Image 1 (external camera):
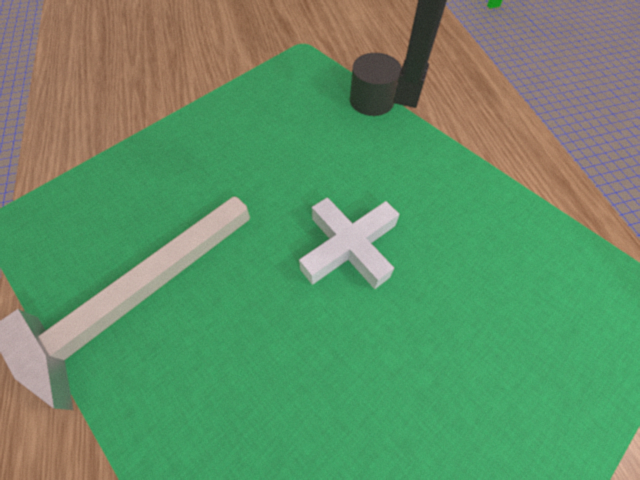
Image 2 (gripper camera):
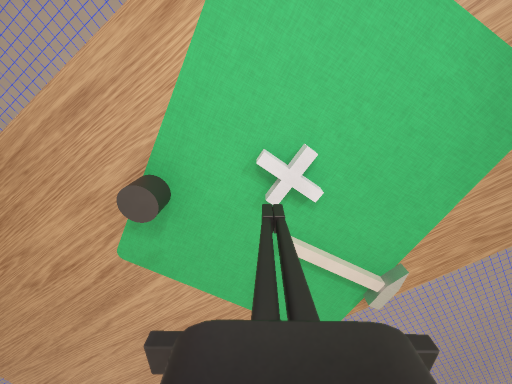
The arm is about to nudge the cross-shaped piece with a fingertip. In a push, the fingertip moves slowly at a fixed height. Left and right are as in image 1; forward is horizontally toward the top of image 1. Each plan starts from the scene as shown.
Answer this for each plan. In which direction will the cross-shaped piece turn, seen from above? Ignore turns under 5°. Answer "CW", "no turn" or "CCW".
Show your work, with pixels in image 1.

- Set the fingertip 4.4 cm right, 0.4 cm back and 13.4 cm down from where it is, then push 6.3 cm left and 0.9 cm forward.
Center of mass: [350, 241]
Path: [423, 222] to [354, 213]
Looking along the push, its line passes 3.1 cm right of the center of mass.
Pushing on the right turns it counterclockwise.
Answer: CCW

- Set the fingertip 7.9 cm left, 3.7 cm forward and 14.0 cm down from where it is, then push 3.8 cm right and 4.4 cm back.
Center of mass: [350, 241]
Path: [292, 189] to [330, 227]
Looking along the push, its line passes 0.1 cm right of the center of mass.
That leaves almost no lever to turn it.
Answer: no turn

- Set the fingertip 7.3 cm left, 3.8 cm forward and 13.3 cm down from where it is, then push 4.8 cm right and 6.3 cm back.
Center of mass: [350, 241]
Path: [298, 183] to [350, 240]
The line of the push goes through the center of mass.
That leaves almost no lever to turn it.
Answer: no turn

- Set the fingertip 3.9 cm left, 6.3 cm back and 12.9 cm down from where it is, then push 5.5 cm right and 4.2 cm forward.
Center of mass: [350, 241]
Path: [334, 279] to [395, 235]
Looking along the push, its line passes 2.1 cm right of the center of mass.
Pushing on the right turns it counterclockwise.
Answer: CCW

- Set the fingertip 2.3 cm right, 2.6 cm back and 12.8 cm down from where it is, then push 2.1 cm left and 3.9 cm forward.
Center of mass: [350, 241]
Path: [404, 239] to [377, 203]
Looking along the push, its line passes 4.1 cm right of the center of mass.
Pushing on the right turns it counterclockwise.
Answer: CCW

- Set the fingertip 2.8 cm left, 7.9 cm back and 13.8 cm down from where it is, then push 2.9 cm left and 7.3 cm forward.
Center of mass: [350, 241]
Path: [348, 300] to [313, 225]
Looking along the push, its line passes 2.3 cm left of the center of mass.
Pushing on the left turns it clockwise.
Answer: CW
